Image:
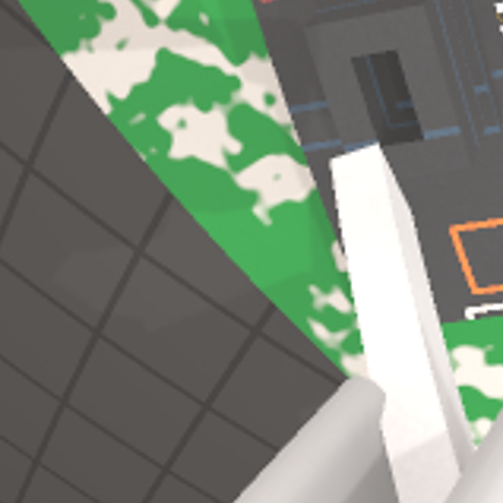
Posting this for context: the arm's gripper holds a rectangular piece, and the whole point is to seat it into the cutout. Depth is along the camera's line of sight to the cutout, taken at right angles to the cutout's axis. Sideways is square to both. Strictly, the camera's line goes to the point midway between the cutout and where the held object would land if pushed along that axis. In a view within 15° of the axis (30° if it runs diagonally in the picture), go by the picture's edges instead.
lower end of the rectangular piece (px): (371,186)
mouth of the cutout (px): (387,99)
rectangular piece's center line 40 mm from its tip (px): (434,454)
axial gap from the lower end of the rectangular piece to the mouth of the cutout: 14.9 mm
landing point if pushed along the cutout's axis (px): (396,133)

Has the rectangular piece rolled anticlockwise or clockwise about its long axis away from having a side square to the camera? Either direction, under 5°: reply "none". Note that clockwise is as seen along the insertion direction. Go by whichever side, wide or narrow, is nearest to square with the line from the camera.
anticlockwise

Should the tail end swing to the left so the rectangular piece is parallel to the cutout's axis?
yes

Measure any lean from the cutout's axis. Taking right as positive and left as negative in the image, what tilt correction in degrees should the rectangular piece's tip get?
25°

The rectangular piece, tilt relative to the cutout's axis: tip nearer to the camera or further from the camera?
nearer

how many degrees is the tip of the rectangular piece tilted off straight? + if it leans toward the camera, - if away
+4°

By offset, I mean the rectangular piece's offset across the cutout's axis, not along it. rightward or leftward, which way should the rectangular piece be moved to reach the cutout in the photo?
leftward

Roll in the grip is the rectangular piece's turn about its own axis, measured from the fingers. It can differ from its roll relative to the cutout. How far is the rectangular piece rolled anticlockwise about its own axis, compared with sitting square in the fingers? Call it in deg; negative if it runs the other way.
2

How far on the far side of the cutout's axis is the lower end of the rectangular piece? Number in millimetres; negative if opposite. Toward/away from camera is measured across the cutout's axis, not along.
4.2

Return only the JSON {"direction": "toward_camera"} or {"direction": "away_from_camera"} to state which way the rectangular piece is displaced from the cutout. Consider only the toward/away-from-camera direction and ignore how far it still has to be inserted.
{"direction": "away_from_camera"}
